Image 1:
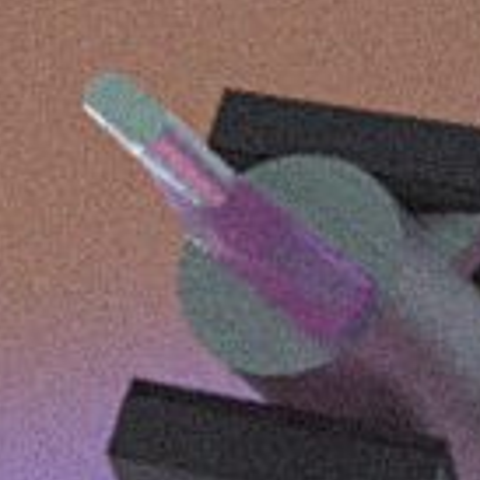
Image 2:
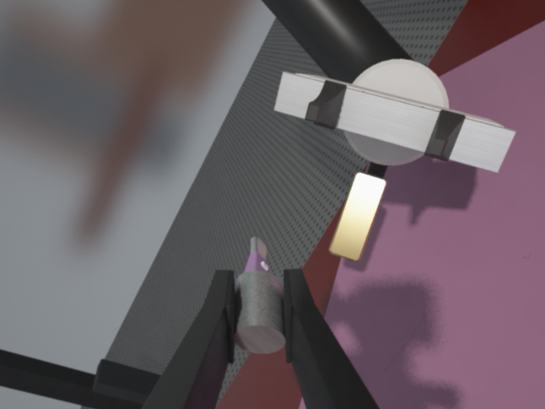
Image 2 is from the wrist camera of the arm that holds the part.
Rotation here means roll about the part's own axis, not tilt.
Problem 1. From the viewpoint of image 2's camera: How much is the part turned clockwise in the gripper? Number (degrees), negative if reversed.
-31

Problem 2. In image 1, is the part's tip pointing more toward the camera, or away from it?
toward

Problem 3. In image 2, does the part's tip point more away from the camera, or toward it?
away
